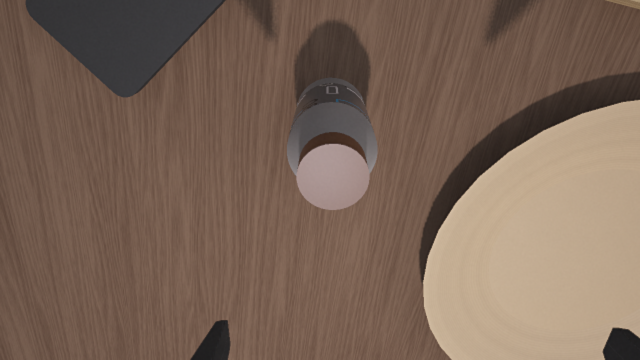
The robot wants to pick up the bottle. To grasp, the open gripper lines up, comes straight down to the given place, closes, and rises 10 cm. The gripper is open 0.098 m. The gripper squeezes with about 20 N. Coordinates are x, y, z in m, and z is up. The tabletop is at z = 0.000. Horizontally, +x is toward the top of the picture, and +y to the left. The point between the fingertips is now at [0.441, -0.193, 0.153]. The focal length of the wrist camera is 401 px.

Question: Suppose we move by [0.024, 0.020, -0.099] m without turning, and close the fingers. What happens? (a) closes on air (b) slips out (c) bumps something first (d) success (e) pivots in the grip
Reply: d

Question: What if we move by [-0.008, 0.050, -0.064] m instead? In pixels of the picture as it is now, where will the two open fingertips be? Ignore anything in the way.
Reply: [145, 227] and [382, 231]

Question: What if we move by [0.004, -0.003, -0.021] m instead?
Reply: [253, 268] and [576, 274]

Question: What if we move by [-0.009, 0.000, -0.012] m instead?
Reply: [241, 323] and [571, 329]
